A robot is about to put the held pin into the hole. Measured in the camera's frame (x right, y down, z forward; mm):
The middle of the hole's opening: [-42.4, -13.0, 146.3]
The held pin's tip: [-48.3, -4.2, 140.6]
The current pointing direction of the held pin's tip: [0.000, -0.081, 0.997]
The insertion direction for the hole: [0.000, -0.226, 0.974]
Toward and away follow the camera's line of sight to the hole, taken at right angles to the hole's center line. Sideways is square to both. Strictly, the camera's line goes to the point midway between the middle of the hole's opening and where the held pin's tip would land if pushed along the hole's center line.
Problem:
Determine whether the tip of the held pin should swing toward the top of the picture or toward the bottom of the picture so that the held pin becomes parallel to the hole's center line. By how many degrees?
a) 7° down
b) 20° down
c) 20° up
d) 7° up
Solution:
d

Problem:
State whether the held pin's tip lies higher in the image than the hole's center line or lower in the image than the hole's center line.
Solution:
Lower

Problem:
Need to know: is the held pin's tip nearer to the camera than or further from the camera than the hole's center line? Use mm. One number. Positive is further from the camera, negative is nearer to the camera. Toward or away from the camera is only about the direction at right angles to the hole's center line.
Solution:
9
